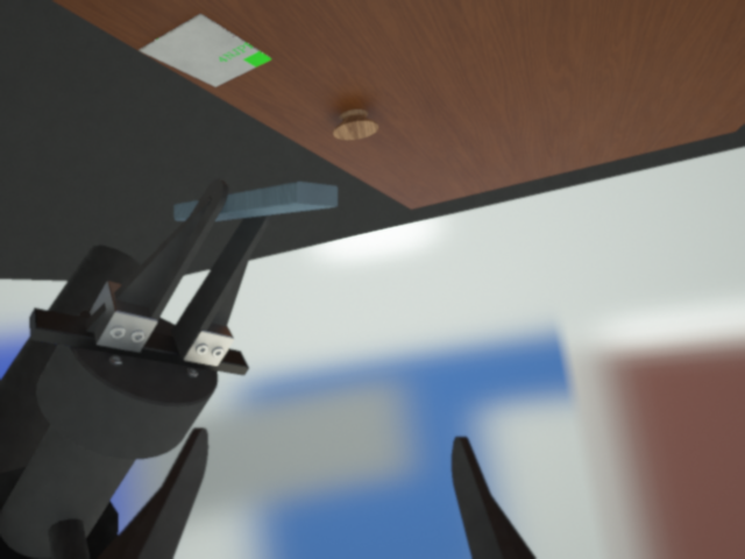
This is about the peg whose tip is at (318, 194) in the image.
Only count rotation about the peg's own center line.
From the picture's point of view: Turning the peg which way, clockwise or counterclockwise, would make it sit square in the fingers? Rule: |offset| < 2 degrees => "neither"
clockwise
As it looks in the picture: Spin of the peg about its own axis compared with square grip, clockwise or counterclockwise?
counterclockwise
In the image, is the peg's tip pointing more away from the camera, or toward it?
toward
